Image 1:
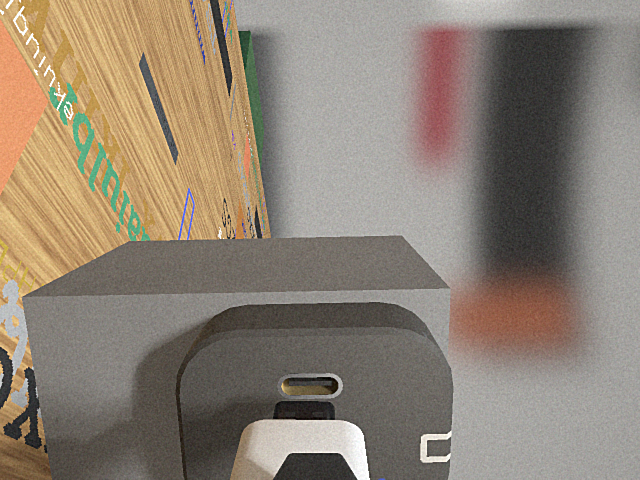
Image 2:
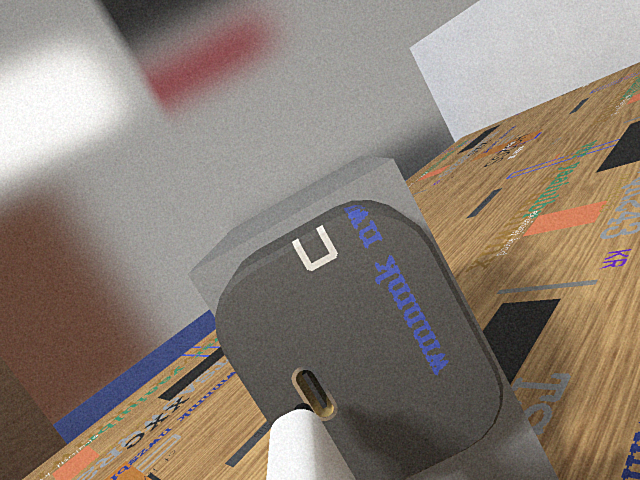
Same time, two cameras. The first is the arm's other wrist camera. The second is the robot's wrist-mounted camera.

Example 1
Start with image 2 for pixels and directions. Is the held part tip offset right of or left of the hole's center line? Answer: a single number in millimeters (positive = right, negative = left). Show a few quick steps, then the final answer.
Leading end at [312, 426], hole at [314, 393]
Gap along the axis ≈ 7.3 mm
Pushed straight in, it lands at [312, 399]
Its miss has a component of 2.5 px left
Scale that way ≈ 6.46 px/mm
Offset = 2.5 / 6.46 = 0.4 mm
Answer: -0.4
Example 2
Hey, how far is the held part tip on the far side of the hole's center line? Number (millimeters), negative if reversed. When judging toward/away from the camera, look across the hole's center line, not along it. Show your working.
Image 2: leading end at [312, 426], hole at [314, 393]
Image 1: leading end at [304, 408], hole at [310, 386]
Let g be the gap along the axis, d the offset away from image 2's camera, and s the offset to the right in image 2
s ≈ -0.4 mm
In image 2 it looks 4.4 mm out along the axis: 0.49 g + 0.87 d = 4.4
In image 1 it looks 2.9 mm out along the axis: 0.49 g - 0.37 d + 0.79 s = 2.9
Solving: g = 7.3 mm, d = 1.0 mm
Answer: 1.0
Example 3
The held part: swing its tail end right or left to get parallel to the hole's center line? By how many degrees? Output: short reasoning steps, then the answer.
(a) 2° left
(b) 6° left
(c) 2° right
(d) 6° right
Leading end at [312, 426]
10 mm back along its center line: [316, 475]
If it were straight, that would be at [313, 476]
The difference has a component of 2.8 px right
At about 8.45 px/mm, that's 2.8 / 8.45 = 0.3 mm
Its tail end leans asin(0.3 / 10) = 2° that way, so its leading end points left
Answer: a
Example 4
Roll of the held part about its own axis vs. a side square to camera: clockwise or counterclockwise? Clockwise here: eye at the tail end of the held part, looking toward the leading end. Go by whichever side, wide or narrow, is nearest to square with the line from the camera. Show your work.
Across its leading end, its midline runs from [304, 430] to [320, 422]
Square to the camera, that would run from [303, 427] to [321, 426]
So it's rolled about 24° counterclockwise
Answer: Counterclockwise
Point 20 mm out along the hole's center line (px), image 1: [307, 477]
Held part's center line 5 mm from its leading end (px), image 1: [303, 431]
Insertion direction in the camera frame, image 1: [0.00, -0.22, 0.98]
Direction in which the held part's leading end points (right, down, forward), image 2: [-0.05, -0.19, 0.98]
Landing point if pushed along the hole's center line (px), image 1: [305, 381]
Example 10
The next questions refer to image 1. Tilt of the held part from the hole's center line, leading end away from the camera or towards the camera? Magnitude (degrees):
Towards, 2°
